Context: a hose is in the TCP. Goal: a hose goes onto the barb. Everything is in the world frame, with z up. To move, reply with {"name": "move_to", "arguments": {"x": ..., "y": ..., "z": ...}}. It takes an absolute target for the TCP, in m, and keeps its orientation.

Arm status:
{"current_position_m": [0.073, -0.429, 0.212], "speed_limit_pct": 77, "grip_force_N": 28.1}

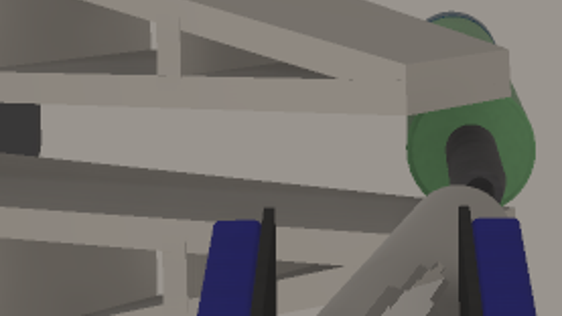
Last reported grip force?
28.1 N
